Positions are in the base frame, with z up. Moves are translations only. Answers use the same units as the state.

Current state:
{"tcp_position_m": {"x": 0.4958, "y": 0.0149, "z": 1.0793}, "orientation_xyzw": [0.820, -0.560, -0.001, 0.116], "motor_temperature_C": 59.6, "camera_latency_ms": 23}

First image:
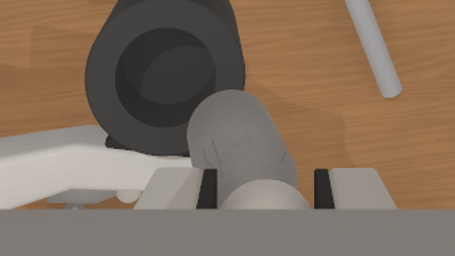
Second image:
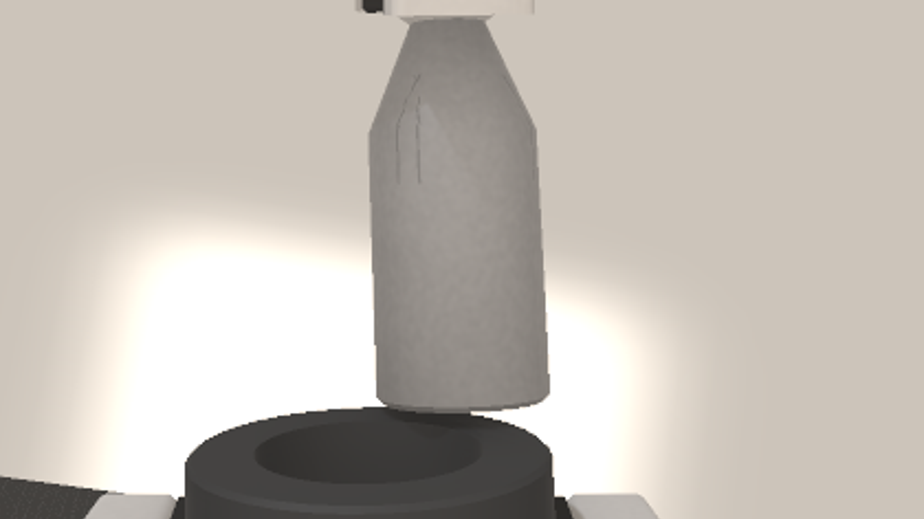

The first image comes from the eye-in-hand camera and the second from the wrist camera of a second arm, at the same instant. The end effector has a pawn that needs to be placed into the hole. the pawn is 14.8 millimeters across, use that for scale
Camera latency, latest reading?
23 ms
